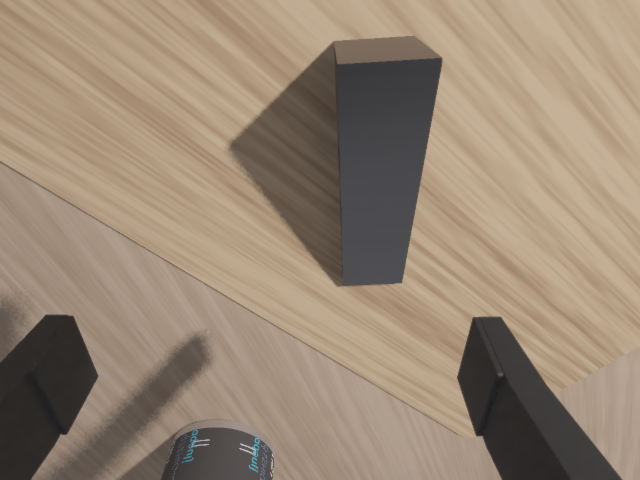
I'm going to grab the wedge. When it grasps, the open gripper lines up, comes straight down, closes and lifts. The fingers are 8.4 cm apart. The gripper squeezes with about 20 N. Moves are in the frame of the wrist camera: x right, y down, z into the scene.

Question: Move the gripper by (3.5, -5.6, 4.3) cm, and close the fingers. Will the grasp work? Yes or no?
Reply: Yes

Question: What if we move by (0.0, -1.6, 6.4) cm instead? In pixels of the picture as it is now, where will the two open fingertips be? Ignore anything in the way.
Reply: (181, 262) and (406, 262)

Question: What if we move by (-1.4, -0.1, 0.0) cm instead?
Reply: (26, 340) and (403, 342)

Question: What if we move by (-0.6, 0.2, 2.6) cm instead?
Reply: (115, 329) and (411, 330)
